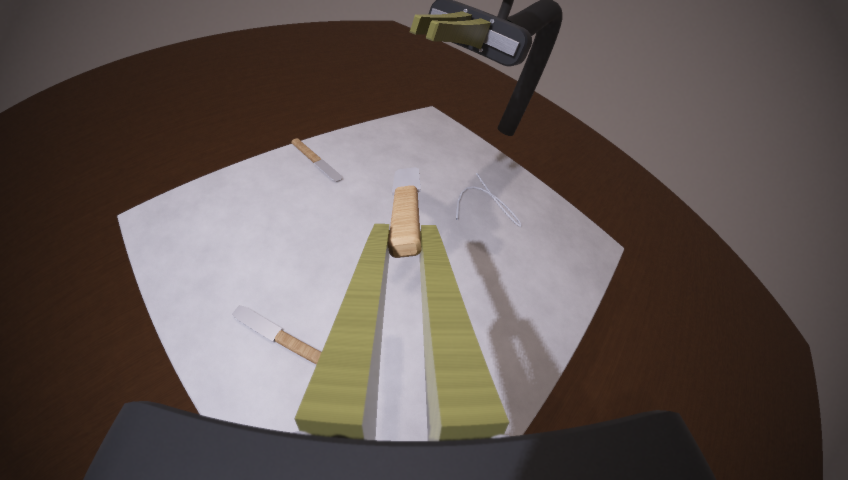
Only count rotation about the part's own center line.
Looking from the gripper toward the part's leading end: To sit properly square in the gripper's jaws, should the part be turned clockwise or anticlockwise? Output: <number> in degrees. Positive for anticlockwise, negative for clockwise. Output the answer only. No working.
-9
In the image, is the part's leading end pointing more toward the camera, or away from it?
Away
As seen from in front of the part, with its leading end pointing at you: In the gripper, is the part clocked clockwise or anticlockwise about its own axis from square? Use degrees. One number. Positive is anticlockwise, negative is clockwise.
-9
